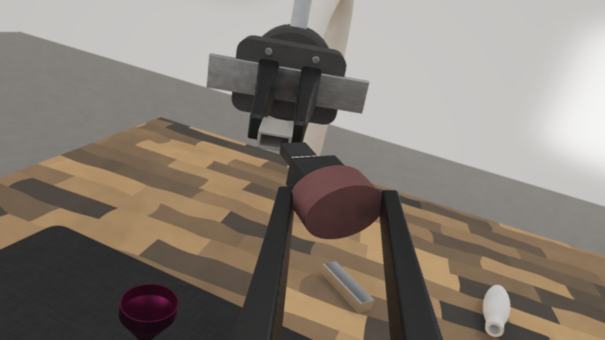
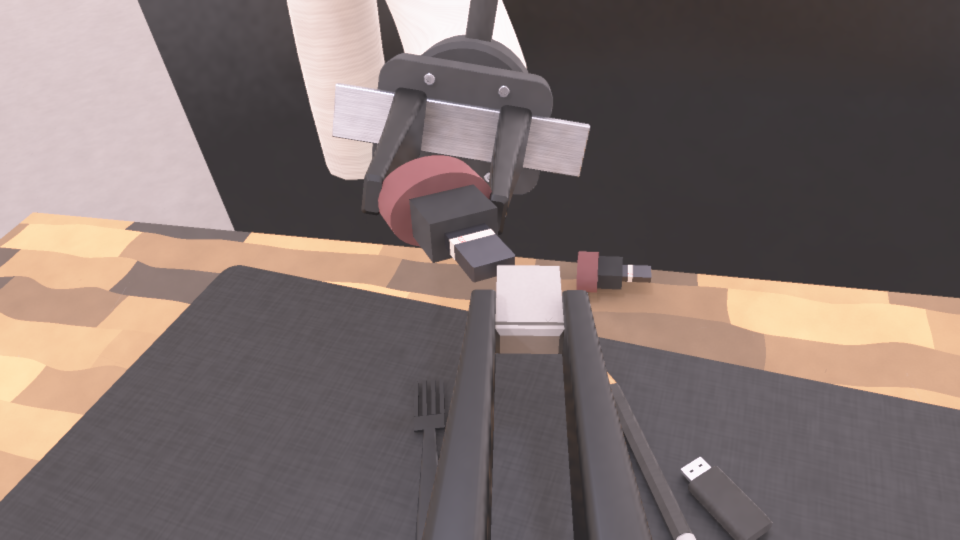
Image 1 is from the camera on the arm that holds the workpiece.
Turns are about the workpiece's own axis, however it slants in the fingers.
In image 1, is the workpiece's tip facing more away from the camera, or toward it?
away

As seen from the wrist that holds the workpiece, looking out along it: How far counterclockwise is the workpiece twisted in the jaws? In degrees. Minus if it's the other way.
-11.6

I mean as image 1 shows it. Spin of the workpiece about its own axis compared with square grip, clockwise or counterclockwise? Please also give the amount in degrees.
clockwise, 11.6 degrees

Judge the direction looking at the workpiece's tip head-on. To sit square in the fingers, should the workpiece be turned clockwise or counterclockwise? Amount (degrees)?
clockwise, 11.6 degrees
